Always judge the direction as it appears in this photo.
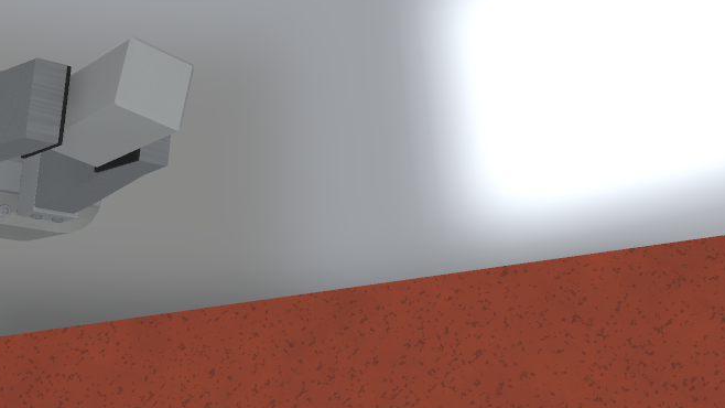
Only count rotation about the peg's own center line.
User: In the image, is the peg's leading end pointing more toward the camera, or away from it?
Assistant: Toward
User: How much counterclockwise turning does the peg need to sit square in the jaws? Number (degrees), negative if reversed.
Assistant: 10
